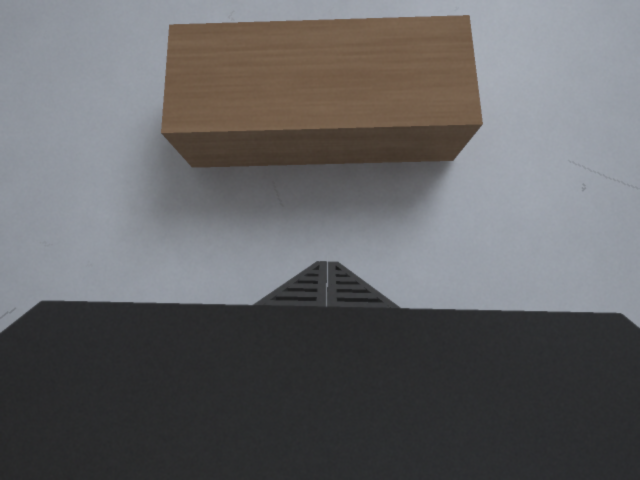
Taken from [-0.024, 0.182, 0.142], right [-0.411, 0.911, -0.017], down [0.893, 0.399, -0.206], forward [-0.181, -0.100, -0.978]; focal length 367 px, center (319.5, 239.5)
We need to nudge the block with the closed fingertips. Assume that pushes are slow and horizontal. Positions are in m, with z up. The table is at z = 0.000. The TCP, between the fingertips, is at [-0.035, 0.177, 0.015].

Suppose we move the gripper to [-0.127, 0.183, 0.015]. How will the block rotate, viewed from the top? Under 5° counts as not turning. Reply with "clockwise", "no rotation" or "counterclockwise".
counterclockwise

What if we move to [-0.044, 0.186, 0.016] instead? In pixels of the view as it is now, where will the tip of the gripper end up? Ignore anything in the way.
[362, 268]

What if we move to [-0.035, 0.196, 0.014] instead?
[376, 304]
